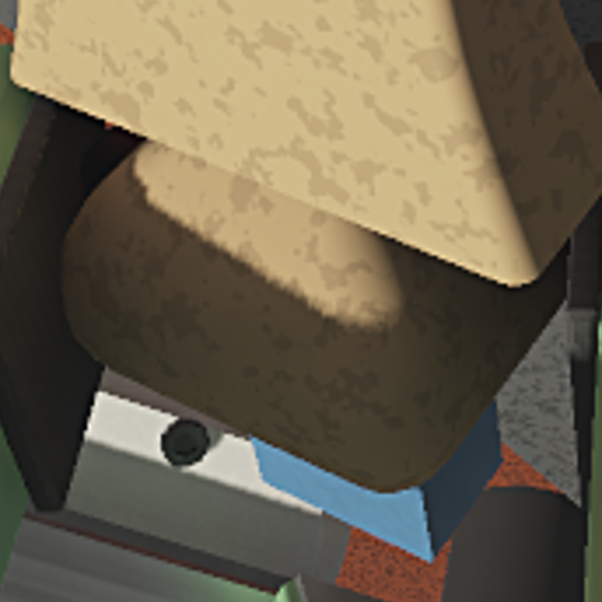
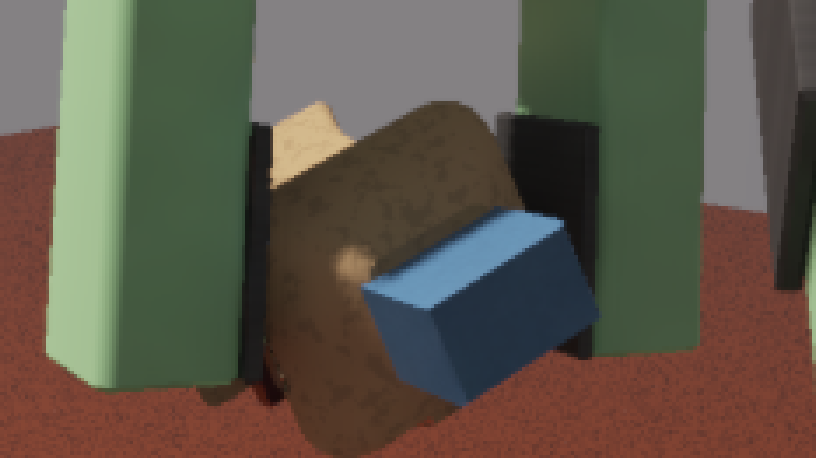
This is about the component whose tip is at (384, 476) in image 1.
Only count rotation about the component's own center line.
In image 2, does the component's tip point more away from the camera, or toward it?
Toward

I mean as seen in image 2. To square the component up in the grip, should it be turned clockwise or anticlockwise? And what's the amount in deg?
Clockwise, 27°

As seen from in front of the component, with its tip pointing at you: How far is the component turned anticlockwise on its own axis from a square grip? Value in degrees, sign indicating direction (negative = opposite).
+27

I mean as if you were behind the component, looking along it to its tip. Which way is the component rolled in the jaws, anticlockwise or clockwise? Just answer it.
Clockwise
